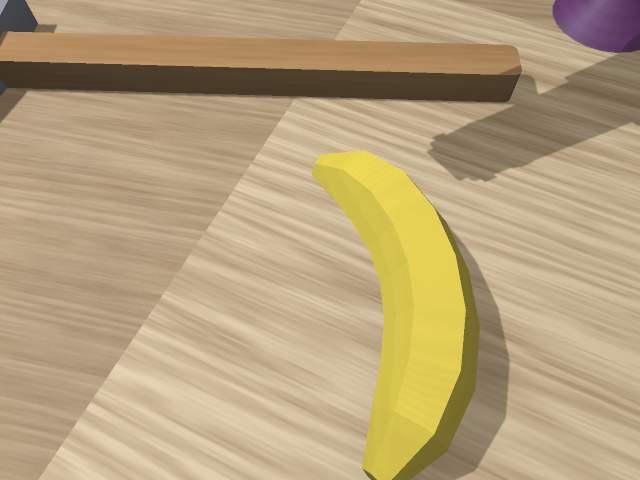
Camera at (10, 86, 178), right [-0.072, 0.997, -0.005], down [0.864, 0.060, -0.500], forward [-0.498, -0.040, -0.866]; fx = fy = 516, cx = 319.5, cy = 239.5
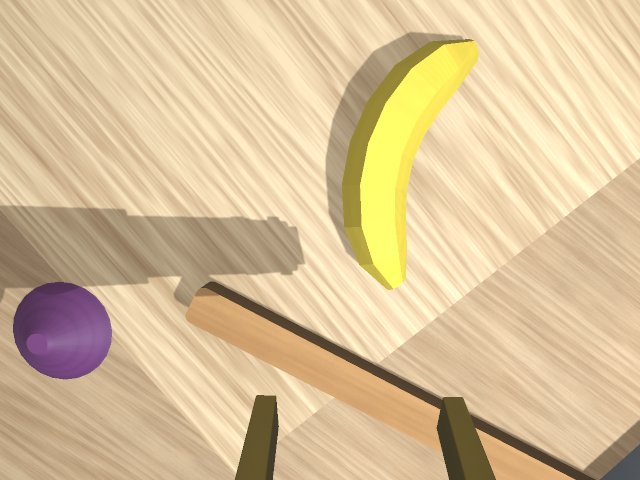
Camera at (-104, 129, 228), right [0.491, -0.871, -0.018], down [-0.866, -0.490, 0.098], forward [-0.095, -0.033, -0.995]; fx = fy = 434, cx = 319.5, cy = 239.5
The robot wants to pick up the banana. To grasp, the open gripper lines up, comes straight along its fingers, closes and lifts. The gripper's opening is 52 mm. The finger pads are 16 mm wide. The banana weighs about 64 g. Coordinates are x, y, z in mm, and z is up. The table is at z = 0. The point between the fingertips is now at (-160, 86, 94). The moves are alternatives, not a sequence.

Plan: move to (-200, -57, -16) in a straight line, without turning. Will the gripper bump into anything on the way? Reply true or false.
true

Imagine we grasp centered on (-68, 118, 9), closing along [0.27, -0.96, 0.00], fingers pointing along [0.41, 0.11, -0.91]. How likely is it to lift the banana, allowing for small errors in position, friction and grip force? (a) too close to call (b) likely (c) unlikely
b

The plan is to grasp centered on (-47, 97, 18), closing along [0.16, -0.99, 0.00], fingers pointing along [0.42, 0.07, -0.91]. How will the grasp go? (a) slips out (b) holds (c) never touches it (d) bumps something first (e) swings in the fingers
d
